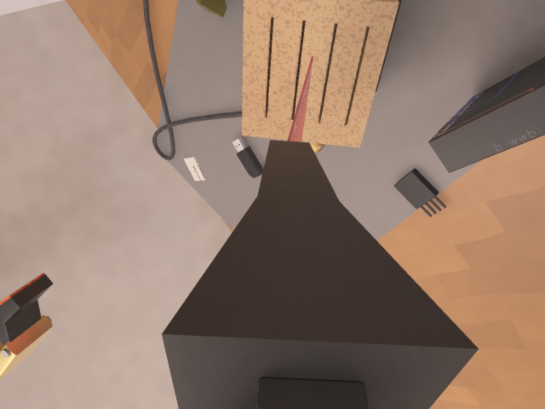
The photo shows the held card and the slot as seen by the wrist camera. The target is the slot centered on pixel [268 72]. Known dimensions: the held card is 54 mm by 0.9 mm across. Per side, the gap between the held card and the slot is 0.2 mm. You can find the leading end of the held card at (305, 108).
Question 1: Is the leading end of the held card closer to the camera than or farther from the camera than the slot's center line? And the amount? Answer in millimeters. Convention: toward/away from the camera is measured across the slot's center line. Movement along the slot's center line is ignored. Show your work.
Tip at (305, 108), slot at (268, 72)
Gap along the axis ≈ 23.4 mm
Pushed straight in, it lands at (306, 84)
Its miss has a component of 7.3 px farther from the camera
Scale that way ≈ 1.8 px/mm
Offset = 7.3 / 1.8 = 4.1 mm
Answer: farther, 4.1 mm
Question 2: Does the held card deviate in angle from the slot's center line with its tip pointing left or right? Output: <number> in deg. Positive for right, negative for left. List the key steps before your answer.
Tip at (305, 108)
20 mm back along its center line: (298, 134)
If it were straight, that would be at (304, 132)
The difference has a component of 5.3 px left
At about 2.25 px/mm, that's 5.3 / 2.25 = 2.4 mm
Its back end leans asin(2.4 / 20) = 7° that way, so its tip points right
Answer: 7
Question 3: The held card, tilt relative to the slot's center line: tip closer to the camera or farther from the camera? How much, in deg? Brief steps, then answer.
Tip at (305, 108)
20 mm back along its center line: (298, 134)
If it were straight, that would be at (304, 132)
The difference has a component of 3.1 px farther from the camera
At about 1.88 px/mm, that's 3.1 / 1.88 = 1.6 mm
Its back end leans asin(1.6 / 20) = 5° that way, so its tip points closer to the camera
Answer: closer, 5 degrees
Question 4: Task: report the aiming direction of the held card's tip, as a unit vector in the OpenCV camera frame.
[0.21, -0.74, 0.64]
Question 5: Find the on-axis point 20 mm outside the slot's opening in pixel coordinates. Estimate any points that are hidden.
(265, 92)
